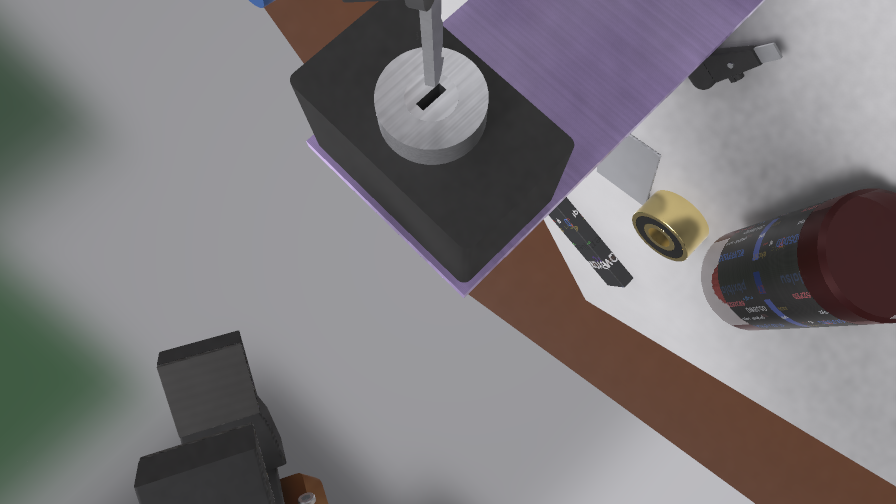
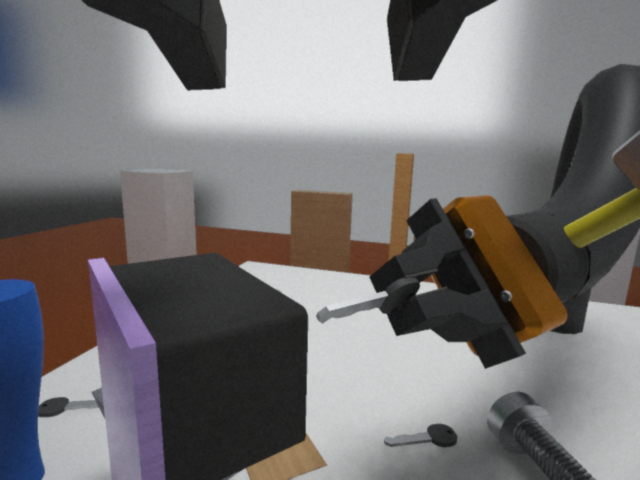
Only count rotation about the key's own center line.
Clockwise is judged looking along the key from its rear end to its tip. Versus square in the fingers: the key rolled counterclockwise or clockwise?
clockwise
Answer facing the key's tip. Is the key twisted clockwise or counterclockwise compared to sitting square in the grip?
counterclockwise
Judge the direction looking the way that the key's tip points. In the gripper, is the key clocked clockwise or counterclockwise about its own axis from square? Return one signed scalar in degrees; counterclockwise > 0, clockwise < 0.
-18
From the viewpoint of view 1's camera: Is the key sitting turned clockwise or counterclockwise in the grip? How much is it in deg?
18° clockwise
